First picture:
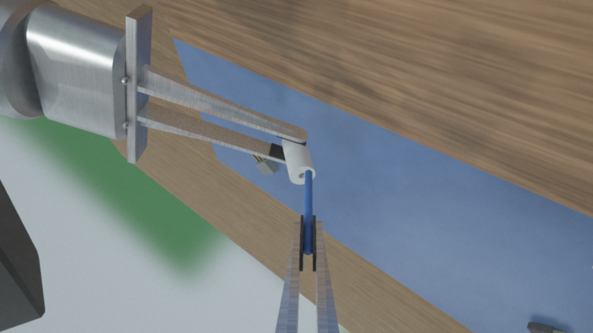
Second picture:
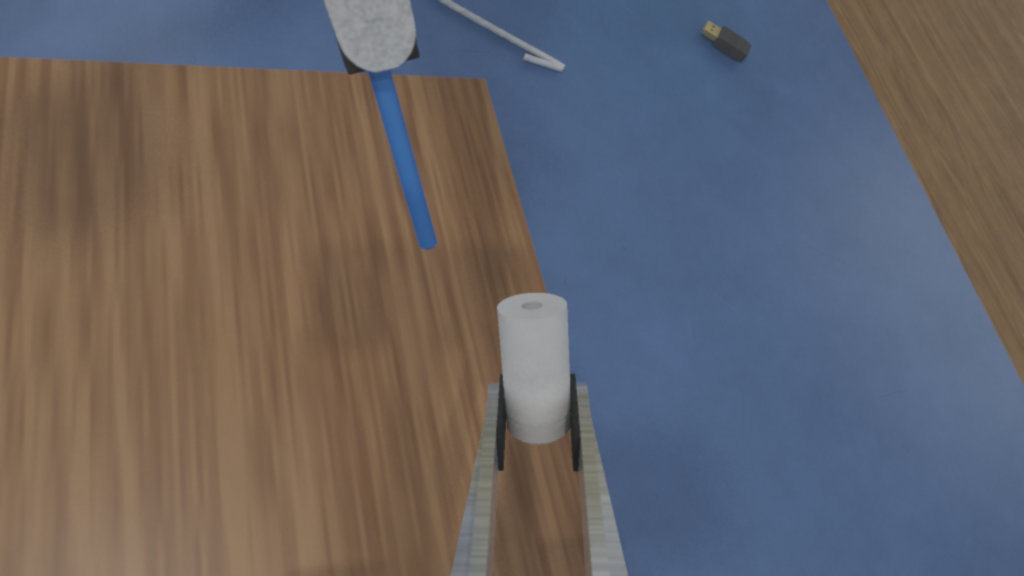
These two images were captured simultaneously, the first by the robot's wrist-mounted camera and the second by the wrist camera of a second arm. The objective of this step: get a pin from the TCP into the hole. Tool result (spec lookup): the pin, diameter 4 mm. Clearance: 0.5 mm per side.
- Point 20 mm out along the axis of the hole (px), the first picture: [308, 200]
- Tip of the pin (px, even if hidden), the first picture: [308, 171]
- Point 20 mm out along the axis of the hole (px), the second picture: [527, 224]
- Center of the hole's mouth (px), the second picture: [531, 305]
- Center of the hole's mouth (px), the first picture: [302, 175]
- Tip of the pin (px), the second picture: [428, 246]
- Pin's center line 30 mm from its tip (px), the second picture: [390, 110]
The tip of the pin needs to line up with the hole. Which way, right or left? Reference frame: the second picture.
Right
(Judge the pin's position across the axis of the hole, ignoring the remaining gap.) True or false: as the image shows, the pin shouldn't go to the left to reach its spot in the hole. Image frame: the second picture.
True
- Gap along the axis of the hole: 18 mm
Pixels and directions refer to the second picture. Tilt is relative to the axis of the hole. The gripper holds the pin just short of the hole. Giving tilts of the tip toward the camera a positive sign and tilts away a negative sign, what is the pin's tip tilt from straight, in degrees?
-14°
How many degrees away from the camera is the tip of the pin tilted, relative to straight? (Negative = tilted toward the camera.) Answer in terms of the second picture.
14°
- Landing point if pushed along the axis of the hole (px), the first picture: [302, 149]
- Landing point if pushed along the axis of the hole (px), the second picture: [438, 323]
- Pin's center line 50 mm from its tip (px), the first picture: [308, 243]
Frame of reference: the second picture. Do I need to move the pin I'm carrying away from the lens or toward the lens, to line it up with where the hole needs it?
I need to move it away from the lens.
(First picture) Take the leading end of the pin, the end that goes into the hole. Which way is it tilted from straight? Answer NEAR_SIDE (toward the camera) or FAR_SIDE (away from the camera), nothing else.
FAR_SIDE
